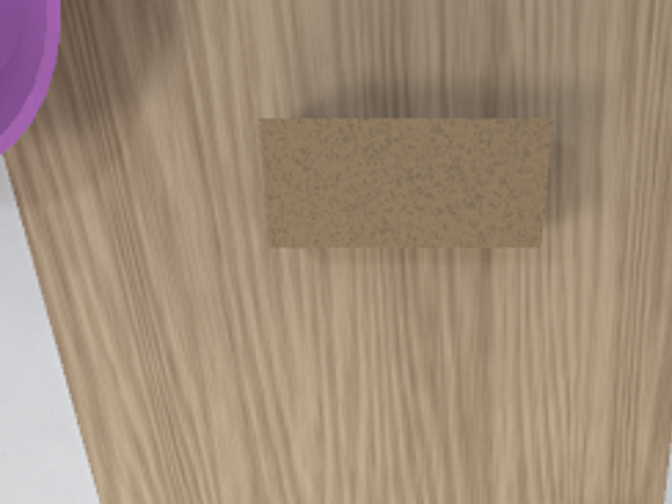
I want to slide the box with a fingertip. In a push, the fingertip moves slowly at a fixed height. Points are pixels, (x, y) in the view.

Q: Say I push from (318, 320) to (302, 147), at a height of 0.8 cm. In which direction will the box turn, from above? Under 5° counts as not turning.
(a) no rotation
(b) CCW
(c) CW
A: c
